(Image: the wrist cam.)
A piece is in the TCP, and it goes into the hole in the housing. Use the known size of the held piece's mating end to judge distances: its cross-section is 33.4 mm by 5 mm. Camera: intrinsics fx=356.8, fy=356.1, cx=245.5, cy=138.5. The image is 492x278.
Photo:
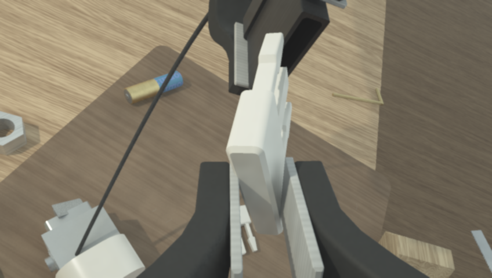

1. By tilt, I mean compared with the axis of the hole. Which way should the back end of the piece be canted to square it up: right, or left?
It should be canted right.
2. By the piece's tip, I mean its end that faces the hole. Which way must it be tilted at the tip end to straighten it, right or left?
left
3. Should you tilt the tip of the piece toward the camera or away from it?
toward
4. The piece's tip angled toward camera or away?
away
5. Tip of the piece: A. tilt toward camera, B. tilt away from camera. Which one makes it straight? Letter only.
A
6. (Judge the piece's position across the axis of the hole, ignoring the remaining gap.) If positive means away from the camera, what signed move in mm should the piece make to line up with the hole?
-1.2 mm
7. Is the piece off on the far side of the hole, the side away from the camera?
Yes
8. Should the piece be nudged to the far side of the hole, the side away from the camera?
No
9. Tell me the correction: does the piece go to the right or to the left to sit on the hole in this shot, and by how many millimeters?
To the right, 1.9 millimeters
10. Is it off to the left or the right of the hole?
left
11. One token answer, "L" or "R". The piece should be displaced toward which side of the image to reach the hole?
R
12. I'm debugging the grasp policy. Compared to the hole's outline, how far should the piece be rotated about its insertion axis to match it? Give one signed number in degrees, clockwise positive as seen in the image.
34°
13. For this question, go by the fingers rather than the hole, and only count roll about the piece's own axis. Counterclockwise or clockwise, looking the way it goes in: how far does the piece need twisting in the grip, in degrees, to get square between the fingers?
clockwise, 13 degrees
